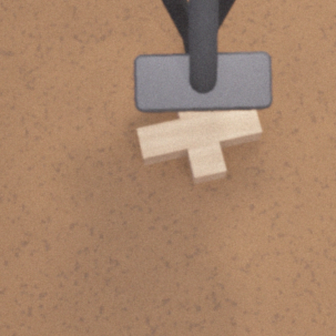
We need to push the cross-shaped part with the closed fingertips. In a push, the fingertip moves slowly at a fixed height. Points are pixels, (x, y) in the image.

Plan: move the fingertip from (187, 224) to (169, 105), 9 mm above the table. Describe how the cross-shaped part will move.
It slides, and turns clockwise by about 40° (seen from above).
